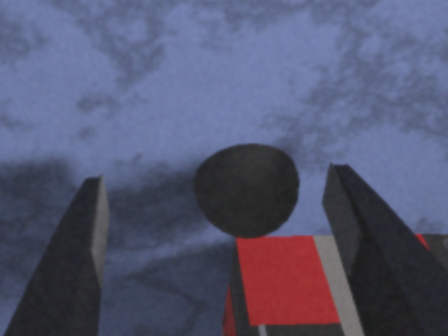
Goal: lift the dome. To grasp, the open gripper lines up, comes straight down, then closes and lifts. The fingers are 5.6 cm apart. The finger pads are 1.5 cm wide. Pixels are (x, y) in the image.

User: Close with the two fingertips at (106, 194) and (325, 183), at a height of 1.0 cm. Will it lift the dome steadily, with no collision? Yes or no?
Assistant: No
